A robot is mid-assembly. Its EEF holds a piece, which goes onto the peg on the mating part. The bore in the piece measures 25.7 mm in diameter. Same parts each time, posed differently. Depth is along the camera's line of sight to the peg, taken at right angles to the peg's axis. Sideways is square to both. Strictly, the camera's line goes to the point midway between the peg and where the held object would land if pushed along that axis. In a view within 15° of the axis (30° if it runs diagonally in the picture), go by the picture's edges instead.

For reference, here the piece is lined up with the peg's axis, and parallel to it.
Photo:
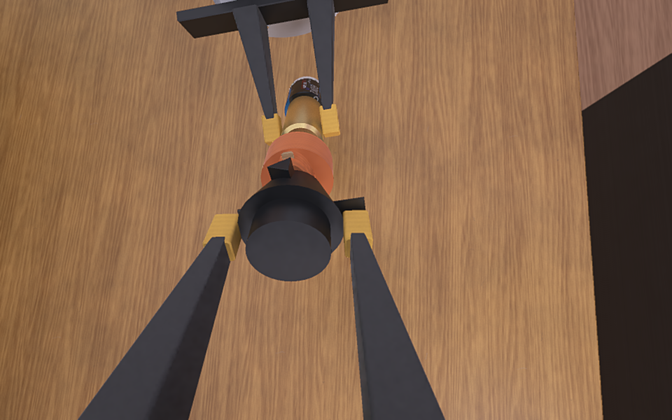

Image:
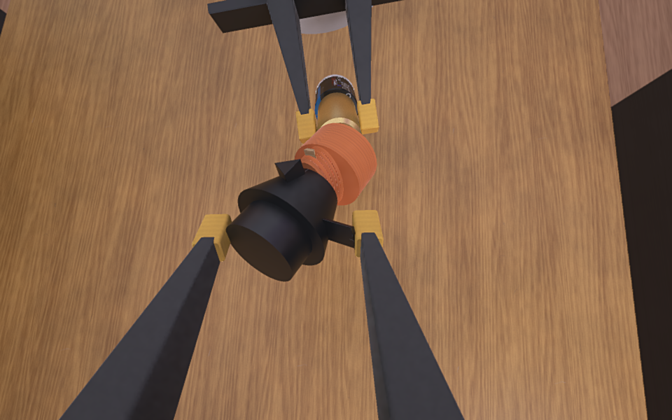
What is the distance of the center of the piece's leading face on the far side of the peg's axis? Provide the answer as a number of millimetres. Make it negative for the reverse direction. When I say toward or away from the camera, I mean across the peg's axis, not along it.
-1.1
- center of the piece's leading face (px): (344, 154)
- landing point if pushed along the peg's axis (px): (342, 139)

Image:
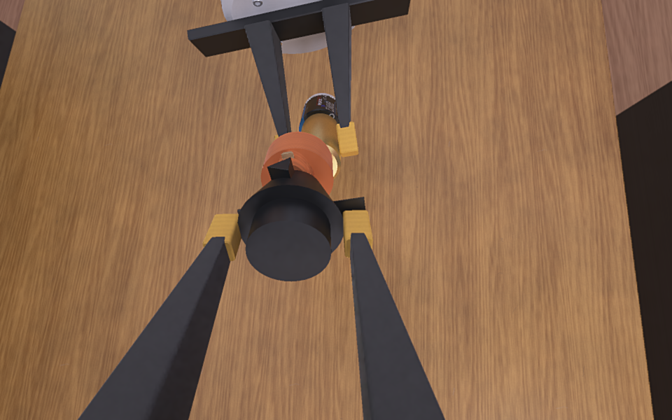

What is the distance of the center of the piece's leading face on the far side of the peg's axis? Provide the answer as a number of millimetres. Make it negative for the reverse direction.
-1.1
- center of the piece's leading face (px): (299, 162)
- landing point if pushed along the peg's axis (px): (299, 161)

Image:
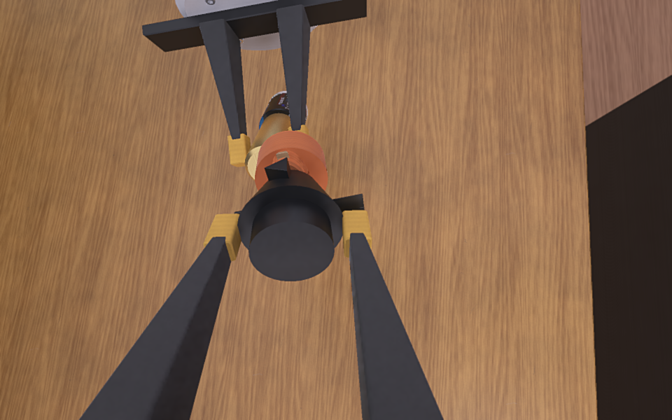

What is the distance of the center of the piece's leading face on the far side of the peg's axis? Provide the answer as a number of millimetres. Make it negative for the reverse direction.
-9.7
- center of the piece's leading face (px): (291, 161)
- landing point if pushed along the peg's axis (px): (292, 159)

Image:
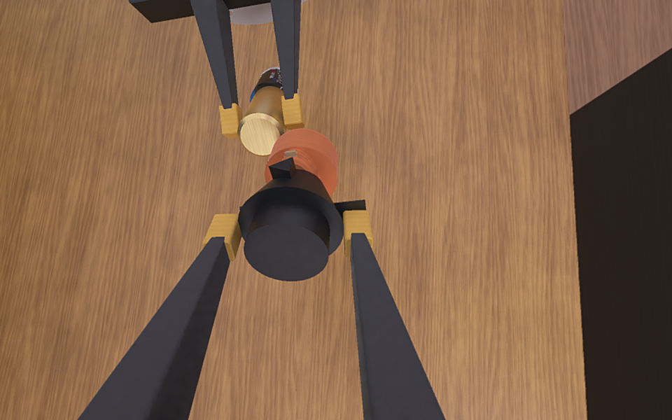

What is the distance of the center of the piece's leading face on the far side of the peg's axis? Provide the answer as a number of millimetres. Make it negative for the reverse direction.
0.2
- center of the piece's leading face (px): (304, 159)
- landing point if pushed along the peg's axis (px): (305, 149)

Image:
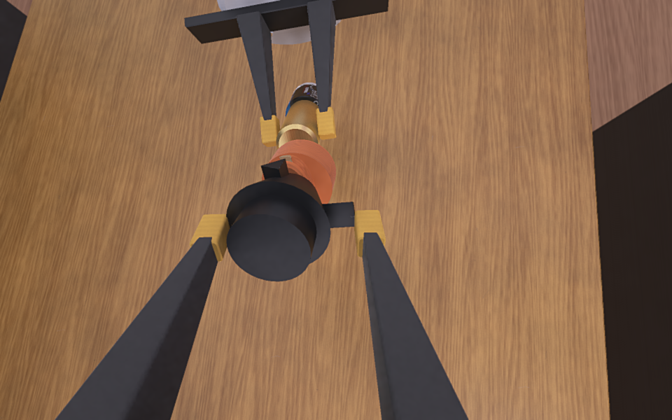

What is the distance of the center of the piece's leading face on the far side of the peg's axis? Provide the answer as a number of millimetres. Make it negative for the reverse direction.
1.5
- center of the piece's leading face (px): (303, 170)
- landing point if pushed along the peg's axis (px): (308, 151)
